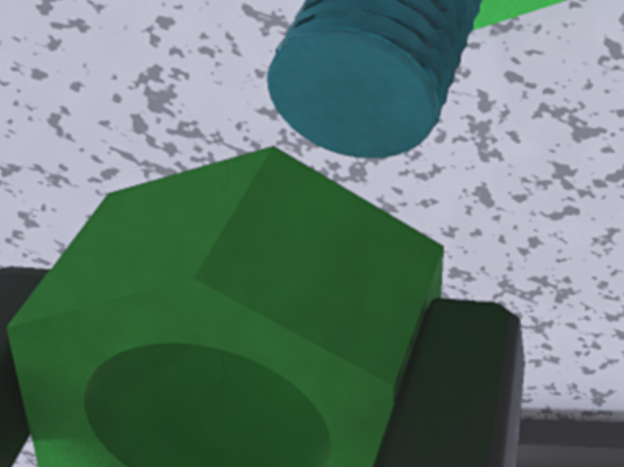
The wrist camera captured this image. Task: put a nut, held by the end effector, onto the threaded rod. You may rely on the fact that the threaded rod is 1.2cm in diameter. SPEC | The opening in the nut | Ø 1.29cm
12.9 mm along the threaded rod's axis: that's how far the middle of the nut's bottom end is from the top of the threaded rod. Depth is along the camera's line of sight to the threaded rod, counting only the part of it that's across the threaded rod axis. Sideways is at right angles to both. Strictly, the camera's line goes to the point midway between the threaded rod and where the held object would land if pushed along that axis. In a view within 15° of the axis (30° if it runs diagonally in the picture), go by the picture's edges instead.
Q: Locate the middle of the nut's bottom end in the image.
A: (282, 283)
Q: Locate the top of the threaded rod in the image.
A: (351, 101)
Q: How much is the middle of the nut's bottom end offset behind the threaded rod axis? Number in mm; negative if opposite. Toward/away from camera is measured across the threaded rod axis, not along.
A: +3
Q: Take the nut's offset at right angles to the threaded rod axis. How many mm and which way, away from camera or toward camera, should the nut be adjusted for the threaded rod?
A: 3 mm toward the camera.
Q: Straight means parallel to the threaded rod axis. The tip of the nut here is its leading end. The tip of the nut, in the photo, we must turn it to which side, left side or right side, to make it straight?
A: left
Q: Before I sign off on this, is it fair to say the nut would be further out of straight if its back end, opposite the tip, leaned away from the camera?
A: No
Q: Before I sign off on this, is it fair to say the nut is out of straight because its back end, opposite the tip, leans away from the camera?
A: No
